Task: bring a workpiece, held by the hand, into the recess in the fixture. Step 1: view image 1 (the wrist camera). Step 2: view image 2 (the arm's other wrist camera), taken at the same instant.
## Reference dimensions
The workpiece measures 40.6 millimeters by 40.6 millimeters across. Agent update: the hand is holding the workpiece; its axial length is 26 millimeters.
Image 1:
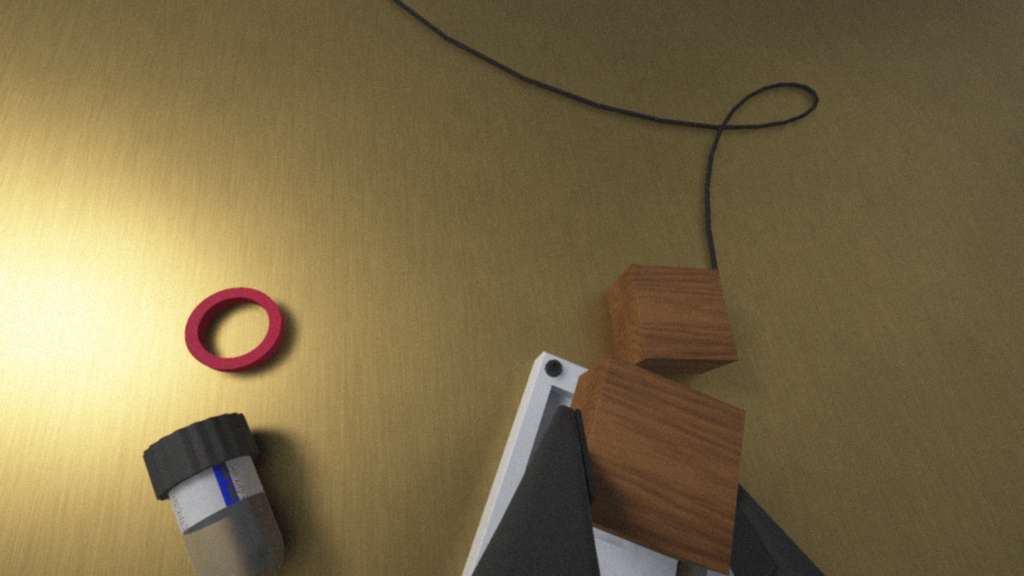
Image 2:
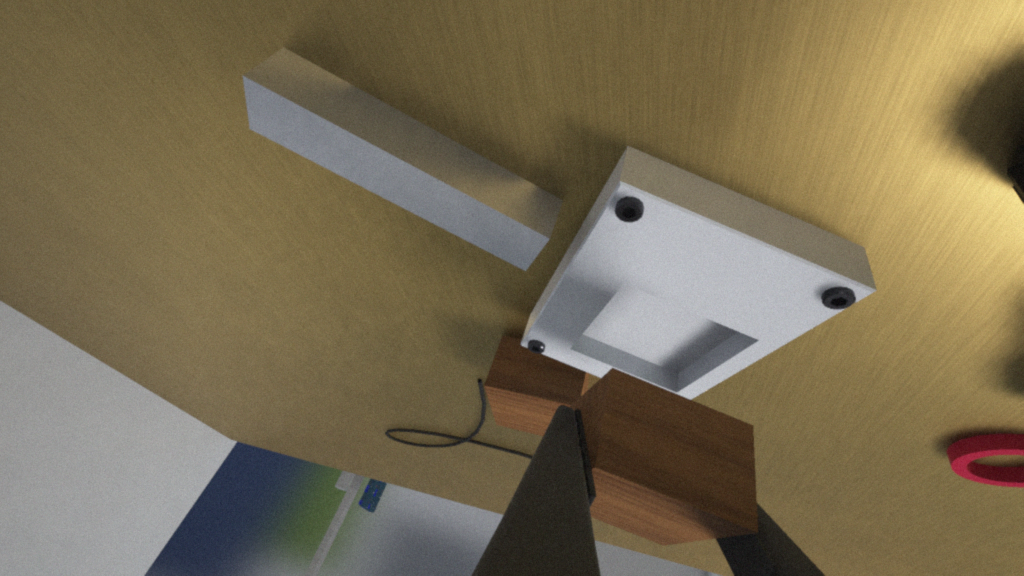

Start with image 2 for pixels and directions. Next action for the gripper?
It's lined up and straight, so push it straight in.
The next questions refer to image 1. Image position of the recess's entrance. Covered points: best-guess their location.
(589, 463)
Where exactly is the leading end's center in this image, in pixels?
(622, 461)
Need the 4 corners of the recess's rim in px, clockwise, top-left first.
(551, 384), (656, 427), (632, 552), (514, 505)
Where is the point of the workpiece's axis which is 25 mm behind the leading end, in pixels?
(663, 457)
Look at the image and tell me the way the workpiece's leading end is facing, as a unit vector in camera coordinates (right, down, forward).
[-0.20, 0.39, 0.90]
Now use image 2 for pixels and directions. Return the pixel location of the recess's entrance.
(653, 345)
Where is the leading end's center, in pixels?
(644, 419)
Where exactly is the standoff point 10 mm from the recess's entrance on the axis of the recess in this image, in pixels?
(650, 370)
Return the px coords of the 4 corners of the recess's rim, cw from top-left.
(624, 283), (759, 340), (676, 392), (570, 349)
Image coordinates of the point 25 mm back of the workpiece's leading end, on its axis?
(634, 507)
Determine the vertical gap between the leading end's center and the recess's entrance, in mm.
27.4 mm
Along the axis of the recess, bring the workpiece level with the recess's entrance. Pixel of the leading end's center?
(653, 344)
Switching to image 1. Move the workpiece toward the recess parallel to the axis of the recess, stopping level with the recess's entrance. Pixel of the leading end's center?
(590, 464)
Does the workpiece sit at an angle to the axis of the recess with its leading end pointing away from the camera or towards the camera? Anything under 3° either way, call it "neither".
neither
